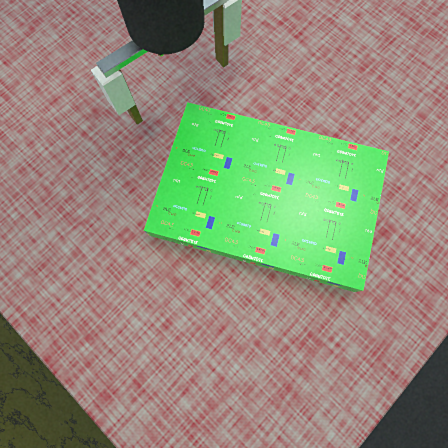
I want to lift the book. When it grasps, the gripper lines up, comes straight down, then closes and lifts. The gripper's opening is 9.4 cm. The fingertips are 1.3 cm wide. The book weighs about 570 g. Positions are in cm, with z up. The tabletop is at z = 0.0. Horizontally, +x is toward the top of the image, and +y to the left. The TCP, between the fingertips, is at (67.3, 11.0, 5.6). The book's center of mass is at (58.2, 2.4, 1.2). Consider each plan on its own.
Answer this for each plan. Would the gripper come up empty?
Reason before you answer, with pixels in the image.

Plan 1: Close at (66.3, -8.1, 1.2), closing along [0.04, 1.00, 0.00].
Open fingertips: (320, 119) and (409, 122)
Their height above the table: 1.2 cm
Way in: clear.
Between the pads: nothing. They close 1.8 cm to the side of it.
Answer: Yes.

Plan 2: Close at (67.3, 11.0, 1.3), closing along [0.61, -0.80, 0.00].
Open fingertips: (149, 138) and (220, 90)
Their height above the table: 1.3 cm
Way in: clear.
The fingers overlap it by 1.1 cm from their tips.
They meet a corner or a slope.
That's too steep for friction to hold.
Answer: Yes.
